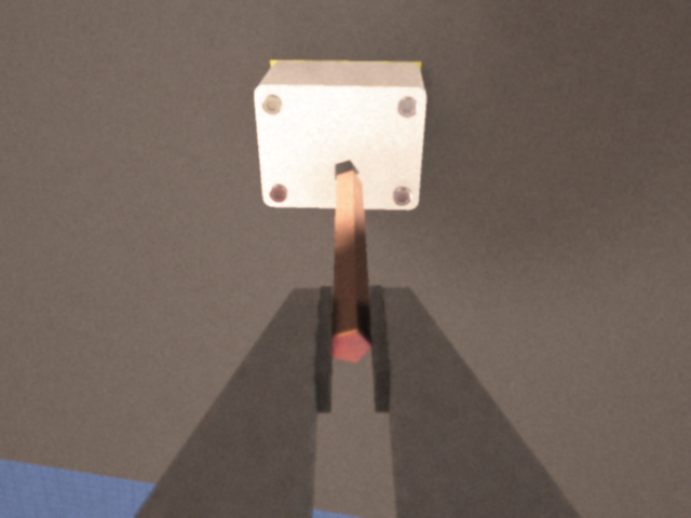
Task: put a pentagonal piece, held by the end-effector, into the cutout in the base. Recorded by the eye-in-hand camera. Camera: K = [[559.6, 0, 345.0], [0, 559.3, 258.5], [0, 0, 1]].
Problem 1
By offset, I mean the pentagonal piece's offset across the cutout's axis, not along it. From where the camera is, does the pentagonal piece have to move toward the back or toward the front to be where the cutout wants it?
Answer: back
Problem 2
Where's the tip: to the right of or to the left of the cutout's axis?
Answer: Right
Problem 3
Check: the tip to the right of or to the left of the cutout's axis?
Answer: Right
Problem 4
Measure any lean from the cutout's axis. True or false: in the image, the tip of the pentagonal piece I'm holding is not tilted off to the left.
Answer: False
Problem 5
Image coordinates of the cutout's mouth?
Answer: (345, 172)
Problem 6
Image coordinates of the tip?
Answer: (348, 182)
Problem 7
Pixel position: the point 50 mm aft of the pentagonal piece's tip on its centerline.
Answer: (349, 273)
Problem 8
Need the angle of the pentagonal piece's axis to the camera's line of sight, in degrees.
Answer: 23.6°
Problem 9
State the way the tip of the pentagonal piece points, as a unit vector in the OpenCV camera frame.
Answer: [0.00, -0.52, 0.85]
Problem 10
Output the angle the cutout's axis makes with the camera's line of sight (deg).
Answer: 23.3°
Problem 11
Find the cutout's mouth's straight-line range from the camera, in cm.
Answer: 18.4 cm
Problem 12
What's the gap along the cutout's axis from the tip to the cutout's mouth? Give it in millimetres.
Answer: 15.2 mm
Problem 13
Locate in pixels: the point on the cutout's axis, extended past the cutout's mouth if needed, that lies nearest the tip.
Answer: (342, 191)
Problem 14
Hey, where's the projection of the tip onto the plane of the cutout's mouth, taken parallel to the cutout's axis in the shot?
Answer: (350, 163)
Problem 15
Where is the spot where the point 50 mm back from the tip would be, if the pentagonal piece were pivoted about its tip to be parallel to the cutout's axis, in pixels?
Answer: (337, 275)
